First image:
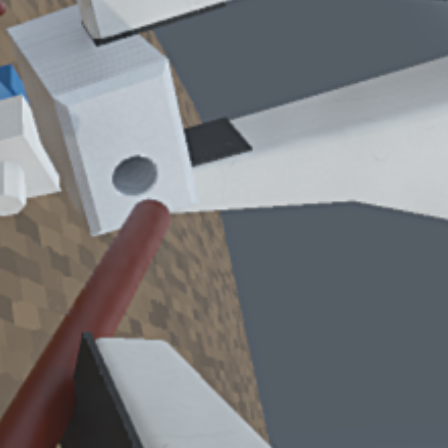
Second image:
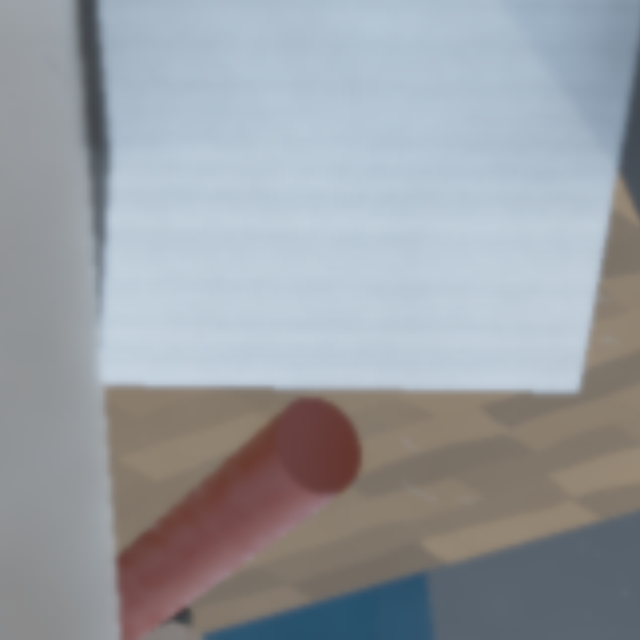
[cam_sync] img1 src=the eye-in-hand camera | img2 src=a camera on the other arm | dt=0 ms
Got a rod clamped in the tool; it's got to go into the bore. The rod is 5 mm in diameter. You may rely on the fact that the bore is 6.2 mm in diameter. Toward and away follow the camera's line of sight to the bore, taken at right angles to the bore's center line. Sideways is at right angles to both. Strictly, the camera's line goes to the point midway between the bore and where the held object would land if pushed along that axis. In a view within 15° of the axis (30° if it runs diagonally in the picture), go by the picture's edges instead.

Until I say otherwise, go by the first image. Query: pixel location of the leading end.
(151, 216)
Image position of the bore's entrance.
(134, 176)
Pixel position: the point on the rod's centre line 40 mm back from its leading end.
(61, 375)
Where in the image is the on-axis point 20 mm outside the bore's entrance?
(185, 245)
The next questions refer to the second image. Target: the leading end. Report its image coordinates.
(318, 445)
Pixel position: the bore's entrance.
(360, 282)
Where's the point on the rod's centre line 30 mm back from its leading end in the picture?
(160, 572)
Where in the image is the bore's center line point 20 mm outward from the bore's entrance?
(327, 570)
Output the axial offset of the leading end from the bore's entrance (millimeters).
12.8 mm
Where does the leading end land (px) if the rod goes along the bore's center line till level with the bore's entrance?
(338, 258)
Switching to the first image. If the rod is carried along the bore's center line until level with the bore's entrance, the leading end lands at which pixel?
(121, 175)
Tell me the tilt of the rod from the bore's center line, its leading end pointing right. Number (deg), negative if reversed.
21
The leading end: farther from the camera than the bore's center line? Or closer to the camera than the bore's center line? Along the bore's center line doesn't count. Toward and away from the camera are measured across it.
Closer
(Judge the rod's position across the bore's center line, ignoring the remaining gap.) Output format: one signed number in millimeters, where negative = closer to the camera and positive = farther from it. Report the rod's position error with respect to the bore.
-1.3
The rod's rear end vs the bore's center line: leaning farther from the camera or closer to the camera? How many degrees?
Closer, 21°
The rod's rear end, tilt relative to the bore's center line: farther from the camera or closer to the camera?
Closer
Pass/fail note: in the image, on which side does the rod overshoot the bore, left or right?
Left
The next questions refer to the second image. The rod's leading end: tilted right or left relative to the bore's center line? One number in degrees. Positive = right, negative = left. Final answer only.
18
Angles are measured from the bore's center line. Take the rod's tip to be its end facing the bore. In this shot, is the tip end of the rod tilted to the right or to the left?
It's tilted to the right.
